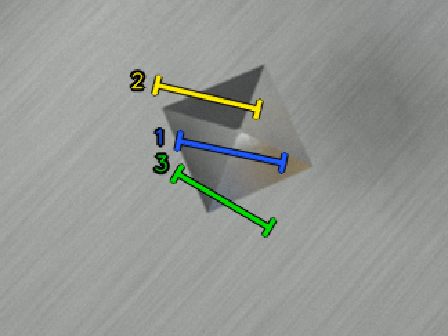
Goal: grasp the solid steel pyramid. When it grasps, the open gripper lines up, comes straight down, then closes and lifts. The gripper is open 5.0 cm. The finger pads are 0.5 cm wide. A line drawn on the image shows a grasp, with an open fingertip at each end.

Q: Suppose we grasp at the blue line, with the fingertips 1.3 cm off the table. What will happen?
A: It slips out as the fingers close.
